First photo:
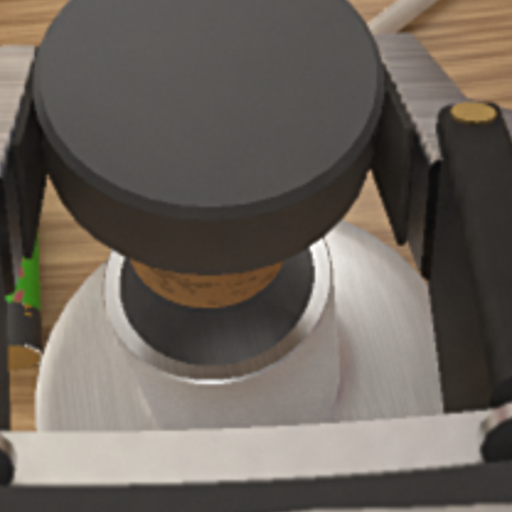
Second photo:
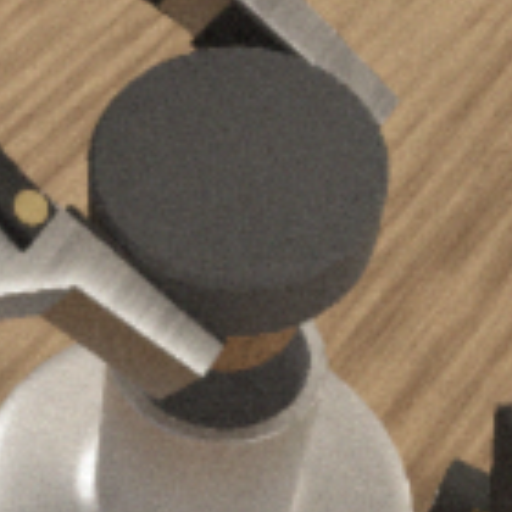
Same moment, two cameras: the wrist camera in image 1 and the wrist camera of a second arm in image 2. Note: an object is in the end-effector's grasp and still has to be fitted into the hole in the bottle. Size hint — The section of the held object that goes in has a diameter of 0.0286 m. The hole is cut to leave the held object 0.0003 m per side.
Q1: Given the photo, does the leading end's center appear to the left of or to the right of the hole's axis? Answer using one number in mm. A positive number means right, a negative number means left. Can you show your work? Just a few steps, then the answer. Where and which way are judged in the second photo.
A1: Leading end at (224, 306), hole at (217, 352)
Gap along the axis ≈ 11.9 mm
Pushed straight in, it lands at (216, 353)
Its miss has a component of 0.8 px left
Scale that way ≈ 6.43 px/mm
Offset = 0.8 / 6.43 = 0.1 mm
Answer: -0.1

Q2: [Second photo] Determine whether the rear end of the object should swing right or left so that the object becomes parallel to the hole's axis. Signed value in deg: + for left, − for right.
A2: -3

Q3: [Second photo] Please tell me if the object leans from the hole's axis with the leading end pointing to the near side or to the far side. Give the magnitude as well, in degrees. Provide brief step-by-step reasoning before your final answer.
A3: If it were straight, the object would be seen about 39° from end-on
It's seen about 32° from end-on
Its rear end leans 39 - 32 = 7° to the near side, so its leading end points to the far side
Answer: 7 deg to the far side

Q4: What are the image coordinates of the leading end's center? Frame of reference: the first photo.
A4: (207, 236)

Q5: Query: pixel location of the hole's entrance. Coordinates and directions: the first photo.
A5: (216, 276)

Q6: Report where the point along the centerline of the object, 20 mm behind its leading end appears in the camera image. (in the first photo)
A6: (208, 153)

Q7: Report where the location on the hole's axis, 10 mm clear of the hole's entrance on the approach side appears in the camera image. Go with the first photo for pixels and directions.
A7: (207, 242)

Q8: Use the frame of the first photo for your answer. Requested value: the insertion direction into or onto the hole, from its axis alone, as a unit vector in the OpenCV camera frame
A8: [0.17, 0.67, 0.72]

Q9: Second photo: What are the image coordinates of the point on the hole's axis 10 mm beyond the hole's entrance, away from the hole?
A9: (224, 312)

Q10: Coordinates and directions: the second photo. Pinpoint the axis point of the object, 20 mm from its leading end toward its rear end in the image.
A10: (231, 231)

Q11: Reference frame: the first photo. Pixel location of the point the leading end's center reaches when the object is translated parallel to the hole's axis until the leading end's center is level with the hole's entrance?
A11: (217, 276)
